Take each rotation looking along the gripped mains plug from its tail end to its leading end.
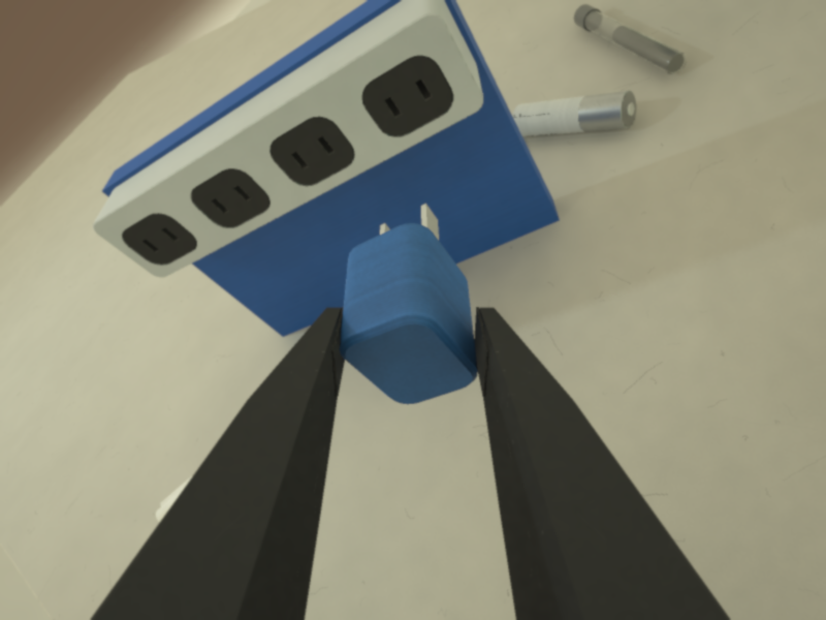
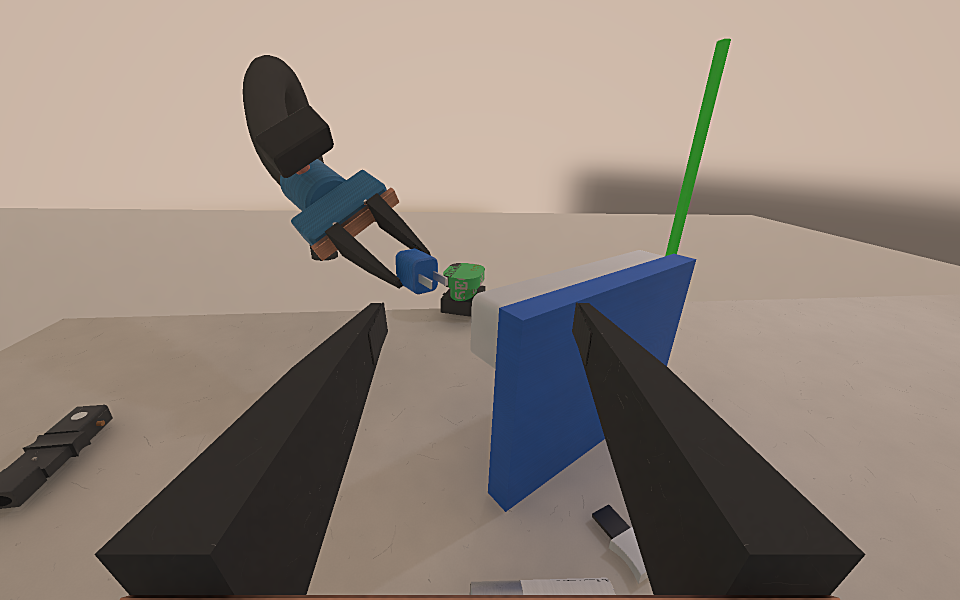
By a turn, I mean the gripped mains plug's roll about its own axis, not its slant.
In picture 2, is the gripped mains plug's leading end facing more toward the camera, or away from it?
Toward
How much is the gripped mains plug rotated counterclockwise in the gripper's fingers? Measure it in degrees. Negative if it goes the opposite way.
+31
